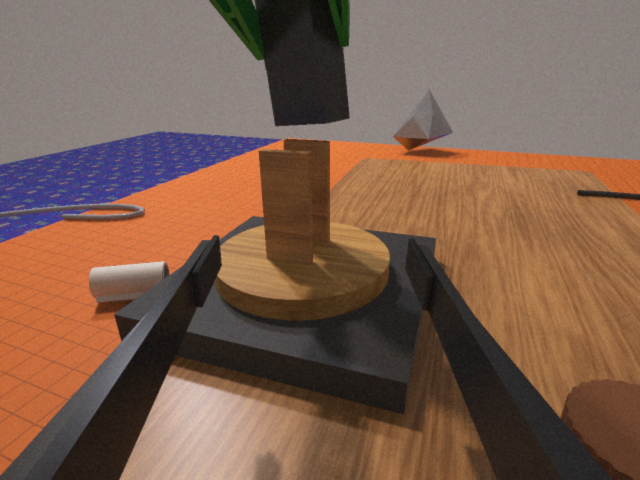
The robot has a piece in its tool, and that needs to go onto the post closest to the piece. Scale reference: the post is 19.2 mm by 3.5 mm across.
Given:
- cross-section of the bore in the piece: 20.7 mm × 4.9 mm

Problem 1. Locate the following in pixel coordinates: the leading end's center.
[311, 122]
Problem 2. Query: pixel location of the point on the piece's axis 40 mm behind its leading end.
[297, 14]
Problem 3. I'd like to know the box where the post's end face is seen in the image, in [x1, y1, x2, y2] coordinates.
[283, 138, 329, 142]
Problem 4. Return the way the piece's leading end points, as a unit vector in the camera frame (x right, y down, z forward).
[0.12, 0.93, 0.35]
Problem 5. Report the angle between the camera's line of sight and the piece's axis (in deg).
86°
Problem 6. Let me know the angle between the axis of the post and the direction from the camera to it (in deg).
80°
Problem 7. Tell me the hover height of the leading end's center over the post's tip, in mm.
6 mm
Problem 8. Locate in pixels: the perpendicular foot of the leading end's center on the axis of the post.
[305, 124]
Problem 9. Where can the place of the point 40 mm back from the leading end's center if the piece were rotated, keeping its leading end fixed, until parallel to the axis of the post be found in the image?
[309, 12]
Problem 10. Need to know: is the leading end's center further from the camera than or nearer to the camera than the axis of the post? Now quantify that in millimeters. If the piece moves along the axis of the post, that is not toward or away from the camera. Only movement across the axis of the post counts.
Can't tell exactly from this view: somewhere between 3 mm nearer and 7 mm further. I'd look again from closer, or from another side.
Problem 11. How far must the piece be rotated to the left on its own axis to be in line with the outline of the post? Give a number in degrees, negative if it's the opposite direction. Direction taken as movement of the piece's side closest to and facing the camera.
-22
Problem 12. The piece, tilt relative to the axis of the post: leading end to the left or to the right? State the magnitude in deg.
Right, 6°
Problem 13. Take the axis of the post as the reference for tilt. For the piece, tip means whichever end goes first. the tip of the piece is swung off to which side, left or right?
right
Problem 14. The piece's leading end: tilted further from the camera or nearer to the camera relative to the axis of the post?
Nearer
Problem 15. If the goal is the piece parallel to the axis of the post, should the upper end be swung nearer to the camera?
Yes
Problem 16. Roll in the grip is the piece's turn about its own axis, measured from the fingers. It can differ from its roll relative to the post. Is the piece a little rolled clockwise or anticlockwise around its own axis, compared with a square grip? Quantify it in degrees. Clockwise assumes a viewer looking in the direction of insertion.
Clockwise, 28°
